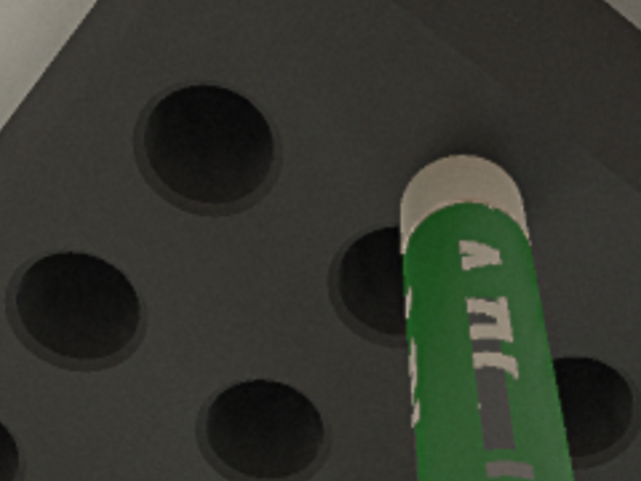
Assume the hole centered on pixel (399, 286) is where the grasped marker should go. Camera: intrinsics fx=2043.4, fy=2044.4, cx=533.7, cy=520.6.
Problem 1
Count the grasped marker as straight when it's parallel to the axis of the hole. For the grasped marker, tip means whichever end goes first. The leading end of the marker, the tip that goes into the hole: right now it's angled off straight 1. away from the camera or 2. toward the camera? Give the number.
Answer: 1
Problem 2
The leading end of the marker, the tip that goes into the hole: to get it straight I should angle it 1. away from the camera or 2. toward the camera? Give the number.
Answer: 2
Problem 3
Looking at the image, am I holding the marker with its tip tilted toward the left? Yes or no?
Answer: Yes
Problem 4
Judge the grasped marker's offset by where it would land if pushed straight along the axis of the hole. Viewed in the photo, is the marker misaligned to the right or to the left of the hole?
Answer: Right
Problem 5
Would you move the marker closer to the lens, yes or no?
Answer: No
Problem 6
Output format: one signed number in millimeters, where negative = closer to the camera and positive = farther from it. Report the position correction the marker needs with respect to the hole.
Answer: 9.1
